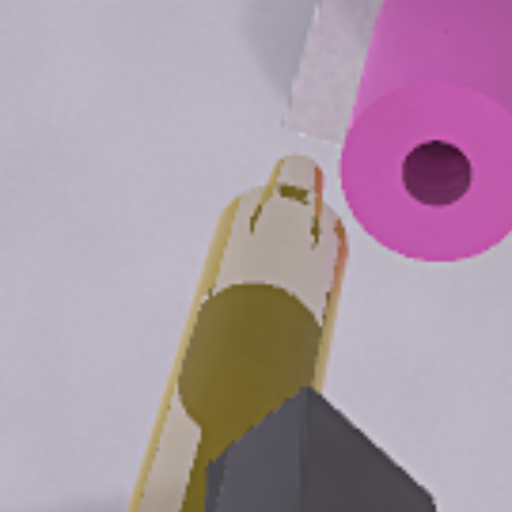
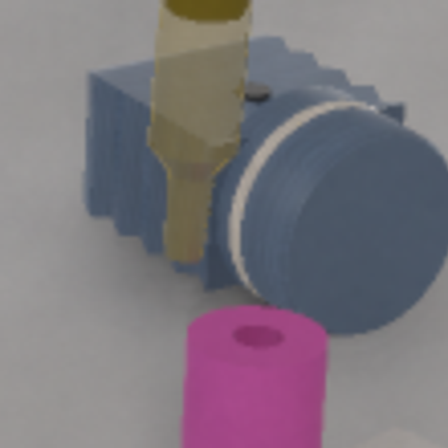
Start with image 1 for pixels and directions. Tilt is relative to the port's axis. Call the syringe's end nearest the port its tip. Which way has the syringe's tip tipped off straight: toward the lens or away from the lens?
Away from the lens, by 1.8°.

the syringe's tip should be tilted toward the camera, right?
yes

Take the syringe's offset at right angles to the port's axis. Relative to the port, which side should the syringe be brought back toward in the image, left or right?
Right
